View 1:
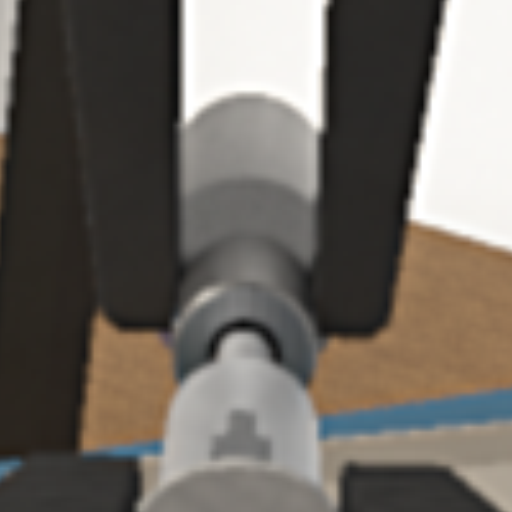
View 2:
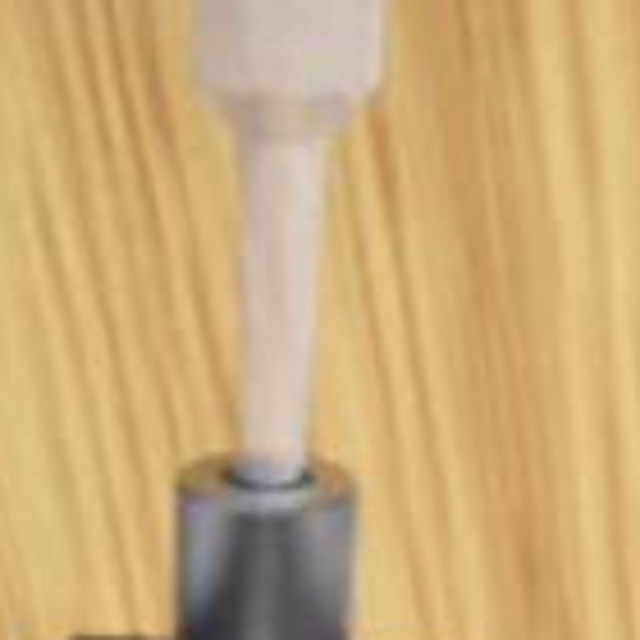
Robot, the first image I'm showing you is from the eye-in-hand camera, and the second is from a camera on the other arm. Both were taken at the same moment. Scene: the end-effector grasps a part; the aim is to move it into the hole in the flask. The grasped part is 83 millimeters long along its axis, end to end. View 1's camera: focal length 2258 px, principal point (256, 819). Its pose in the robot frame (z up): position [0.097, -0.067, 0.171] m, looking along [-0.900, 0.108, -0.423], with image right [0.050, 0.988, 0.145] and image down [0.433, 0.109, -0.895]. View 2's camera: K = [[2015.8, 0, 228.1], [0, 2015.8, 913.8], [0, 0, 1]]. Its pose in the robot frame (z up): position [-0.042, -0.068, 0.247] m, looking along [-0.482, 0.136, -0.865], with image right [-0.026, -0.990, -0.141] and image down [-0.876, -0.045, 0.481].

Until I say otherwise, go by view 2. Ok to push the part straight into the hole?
Yes. It's lined up and straight, so guide it straight in.
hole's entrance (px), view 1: (244, 356)
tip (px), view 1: (244, 356)
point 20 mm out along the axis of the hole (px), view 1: (242, 422)
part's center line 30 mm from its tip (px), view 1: (241, 462)
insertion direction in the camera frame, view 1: [0.00, -0.42, 0.91]
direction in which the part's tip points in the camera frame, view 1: [0.00, -0.42, 0.91]
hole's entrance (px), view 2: (267, 476)
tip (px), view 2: (267, 474)
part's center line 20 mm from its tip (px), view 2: (279, 125)
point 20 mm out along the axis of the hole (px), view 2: (279, 128)
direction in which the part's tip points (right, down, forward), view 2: [-0.03, 0.87, 0.50]
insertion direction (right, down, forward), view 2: [-0.03, 0.87, 0.50]
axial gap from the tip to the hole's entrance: 0.2 mm
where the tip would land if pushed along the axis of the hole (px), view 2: (267, 476)
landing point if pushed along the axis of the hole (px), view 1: (244, 356)
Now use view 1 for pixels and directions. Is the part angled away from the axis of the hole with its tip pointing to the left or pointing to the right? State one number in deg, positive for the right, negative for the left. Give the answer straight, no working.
0
